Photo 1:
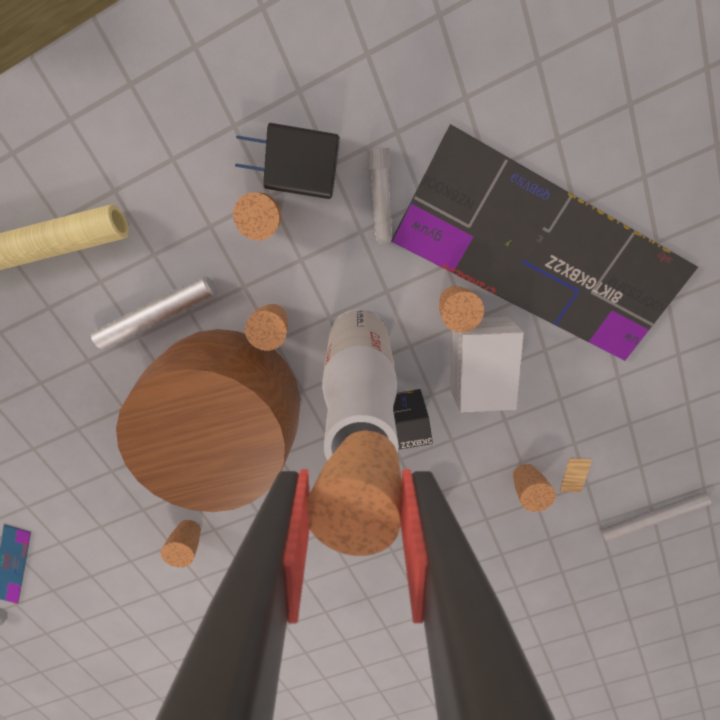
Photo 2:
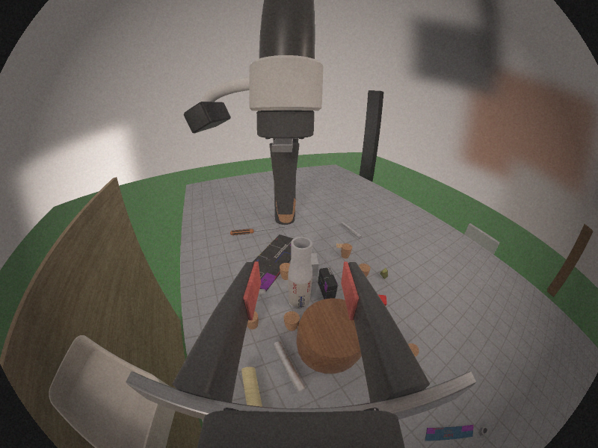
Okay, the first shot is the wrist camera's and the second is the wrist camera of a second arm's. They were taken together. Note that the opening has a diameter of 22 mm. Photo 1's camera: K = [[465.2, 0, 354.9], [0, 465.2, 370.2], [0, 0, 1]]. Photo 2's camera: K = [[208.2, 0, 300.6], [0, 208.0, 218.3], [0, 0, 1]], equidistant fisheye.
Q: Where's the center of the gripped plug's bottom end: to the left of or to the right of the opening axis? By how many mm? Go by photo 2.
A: left, 20.2 mm

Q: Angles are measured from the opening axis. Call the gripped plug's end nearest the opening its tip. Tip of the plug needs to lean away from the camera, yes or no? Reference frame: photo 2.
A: No

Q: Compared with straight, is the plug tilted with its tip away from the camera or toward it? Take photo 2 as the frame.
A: It's tilted with its tip away from the camera.

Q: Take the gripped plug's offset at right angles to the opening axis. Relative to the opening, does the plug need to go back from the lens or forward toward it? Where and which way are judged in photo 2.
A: Forward toward the lens, 1.4 mm.

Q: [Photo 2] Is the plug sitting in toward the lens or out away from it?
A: out

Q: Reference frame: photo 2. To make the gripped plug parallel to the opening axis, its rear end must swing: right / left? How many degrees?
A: left, 1°
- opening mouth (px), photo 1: (361, 447)
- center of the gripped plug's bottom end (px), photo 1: (368, 456)
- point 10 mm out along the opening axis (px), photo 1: (361, 463)
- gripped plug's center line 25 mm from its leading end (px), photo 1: (351, 517)
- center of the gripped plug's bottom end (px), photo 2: (285, 218)
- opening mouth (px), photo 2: (301, 242)
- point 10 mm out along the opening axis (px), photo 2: (302, 236)
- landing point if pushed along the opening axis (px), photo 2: (286, 241)
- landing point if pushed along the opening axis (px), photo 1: (366, 398)

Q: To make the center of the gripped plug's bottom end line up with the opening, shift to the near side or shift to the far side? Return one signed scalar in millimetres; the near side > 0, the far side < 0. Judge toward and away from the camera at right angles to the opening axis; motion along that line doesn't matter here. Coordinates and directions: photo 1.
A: -20.1

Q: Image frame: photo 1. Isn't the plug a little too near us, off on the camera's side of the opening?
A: Yes
